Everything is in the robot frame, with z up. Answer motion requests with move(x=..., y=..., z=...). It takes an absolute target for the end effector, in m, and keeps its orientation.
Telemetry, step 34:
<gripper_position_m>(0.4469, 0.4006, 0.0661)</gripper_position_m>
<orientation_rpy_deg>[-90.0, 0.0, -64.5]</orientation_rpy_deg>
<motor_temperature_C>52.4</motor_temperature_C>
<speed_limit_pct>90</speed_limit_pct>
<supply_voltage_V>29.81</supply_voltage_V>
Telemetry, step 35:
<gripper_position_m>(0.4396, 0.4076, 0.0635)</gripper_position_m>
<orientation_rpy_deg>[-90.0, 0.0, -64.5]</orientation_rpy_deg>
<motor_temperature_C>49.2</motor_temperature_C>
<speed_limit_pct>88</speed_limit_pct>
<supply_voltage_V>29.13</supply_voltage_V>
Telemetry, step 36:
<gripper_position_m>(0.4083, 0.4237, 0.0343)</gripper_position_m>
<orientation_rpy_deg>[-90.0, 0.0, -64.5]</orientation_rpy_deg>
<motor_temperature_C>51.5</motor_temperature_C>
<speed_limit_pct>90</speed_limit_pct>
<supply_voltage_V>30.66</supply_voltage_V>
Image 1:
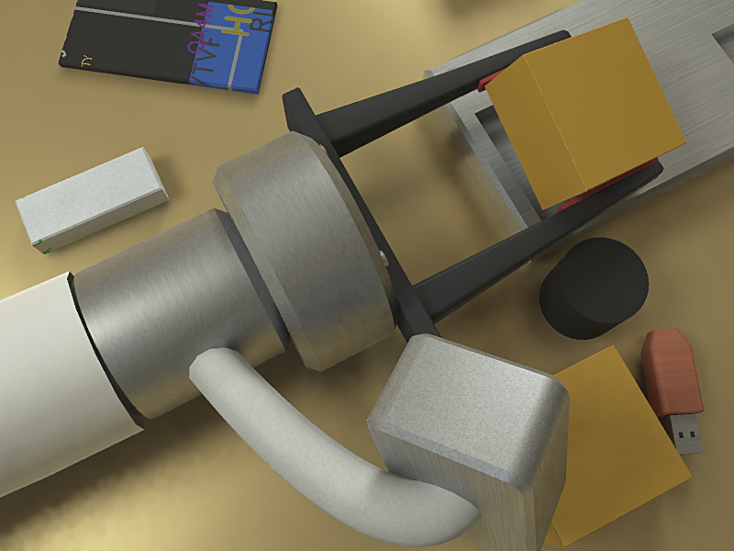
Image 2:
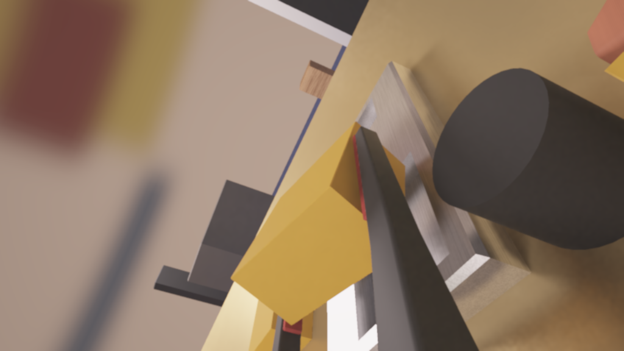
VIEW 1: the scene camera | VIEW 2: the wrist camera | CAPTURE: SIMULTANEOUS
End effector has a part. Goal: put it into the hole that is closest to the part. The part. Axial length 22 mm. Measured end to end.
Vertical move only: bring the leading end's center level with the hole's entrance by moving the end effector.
move(x=0.4083, y=0.4237, z=0.0222)
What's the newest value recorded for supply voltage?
30.66 V
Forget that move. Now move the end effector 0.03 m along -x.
move(x=0.3783, y=0.4237, z=0.0343)
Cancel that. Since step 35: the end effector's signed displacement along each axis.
(-0.0313, 0.0161, -0.0292)
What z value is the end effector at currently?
0.0343 m
